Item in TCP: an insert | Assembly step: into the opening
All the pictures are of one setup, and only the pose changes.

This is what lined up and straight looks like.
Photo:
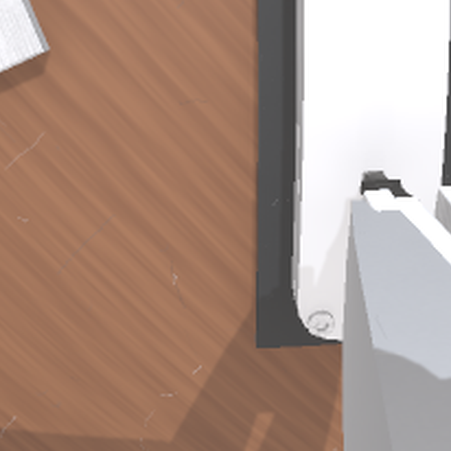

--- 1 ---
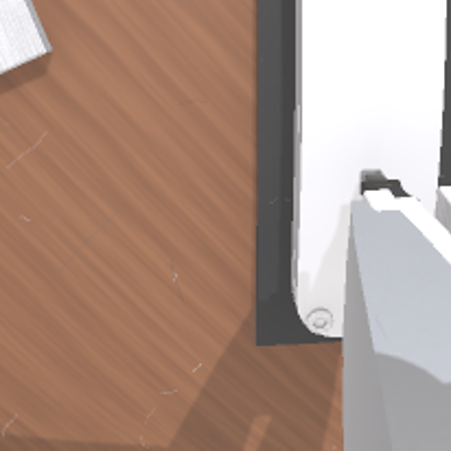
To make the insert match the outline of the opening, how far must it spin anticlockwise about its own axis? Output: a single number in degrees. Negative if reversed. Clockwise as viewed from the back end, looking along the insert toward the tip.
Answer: 0
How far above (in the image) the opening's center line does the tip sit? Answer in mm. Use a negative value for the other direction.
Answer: 0.2
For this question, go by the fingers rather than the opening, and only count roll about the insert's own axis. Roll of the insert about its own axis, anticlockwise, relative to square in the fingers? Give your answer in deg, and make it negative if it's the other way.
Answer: 0
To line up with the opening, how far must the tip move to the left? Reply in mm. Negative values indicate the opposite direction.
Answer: -0.1
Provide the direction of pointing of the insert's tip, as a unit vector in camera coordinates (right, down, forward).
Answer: [0.00, -0.15, 0.99]

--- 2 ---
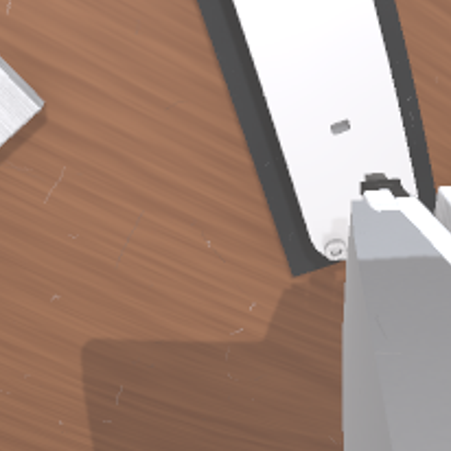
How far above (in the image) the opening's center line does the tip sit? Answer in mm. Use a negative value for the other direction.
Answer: -0.9
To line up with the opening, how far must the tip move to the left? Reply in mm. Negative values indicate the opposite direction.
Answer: 1.1
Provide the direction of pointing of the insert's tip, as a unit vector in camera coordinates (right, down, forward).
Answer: [0.00, -0.15, 0.99]
